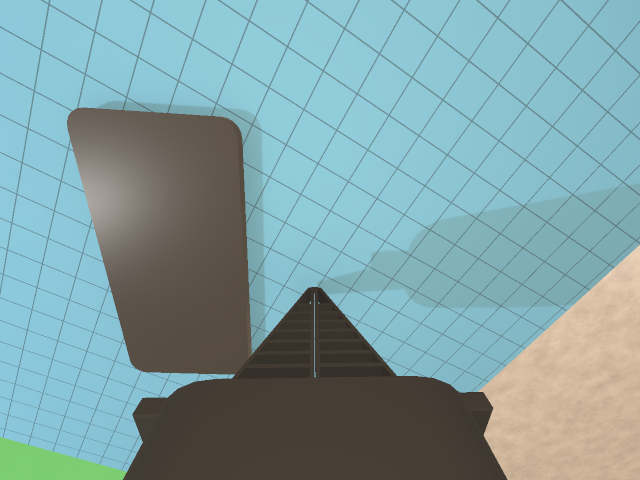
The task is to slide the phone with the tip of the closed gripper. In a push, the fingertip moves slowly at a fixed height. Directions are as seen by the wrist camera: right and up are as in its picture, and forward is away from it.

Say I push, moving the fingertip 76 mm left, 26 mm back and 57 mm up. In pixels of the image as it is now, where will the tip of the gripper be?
(137, 172)

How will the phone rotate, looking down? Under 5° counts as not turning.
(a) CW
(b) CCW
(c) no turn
b
